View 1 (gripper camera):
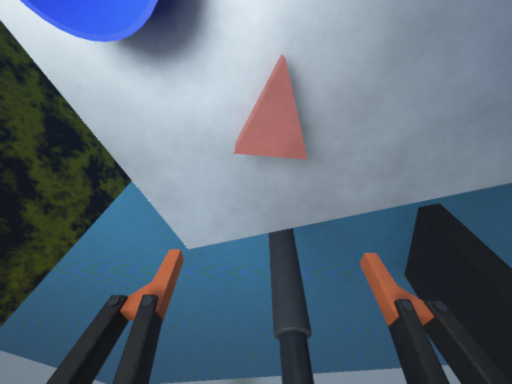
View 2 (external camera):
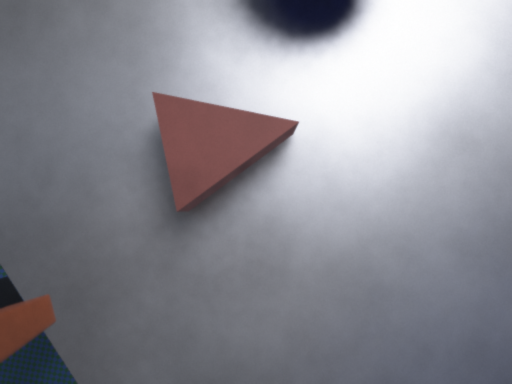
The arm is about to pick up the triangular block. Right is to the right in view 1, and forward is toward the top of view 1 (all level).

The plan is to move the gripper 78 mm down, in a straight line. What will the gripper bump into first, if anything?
Nothing

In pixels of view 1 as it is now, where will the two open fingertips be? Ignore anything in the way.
(208, 181) and (326, 183)

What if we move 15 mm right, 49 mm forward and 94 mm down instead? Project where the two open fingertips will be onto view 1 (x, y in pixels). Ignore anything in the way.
(222, 120) and (352, 122)

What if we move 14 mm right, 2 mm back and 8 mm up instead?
(203, 269) and (391, 272)
